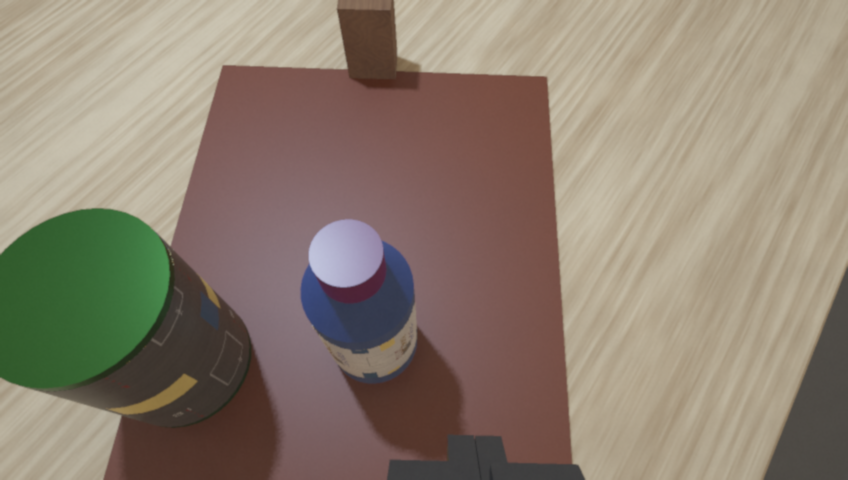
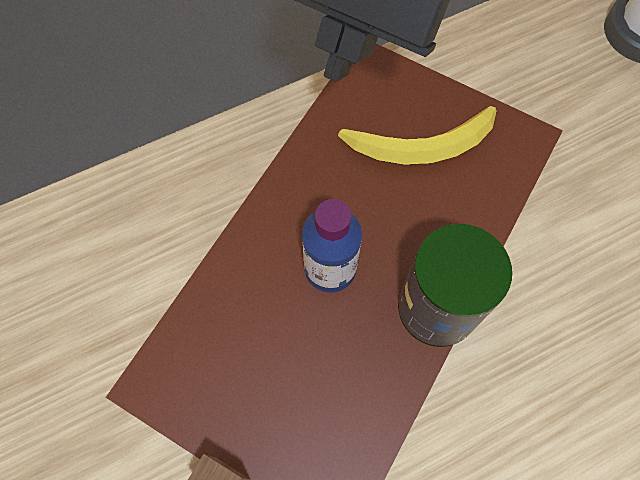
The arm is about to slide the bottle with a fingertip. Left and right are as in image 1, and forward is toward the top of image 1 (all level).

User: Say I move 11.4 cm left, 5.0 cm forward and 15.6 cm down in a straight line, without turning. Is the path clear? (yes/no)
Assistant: no
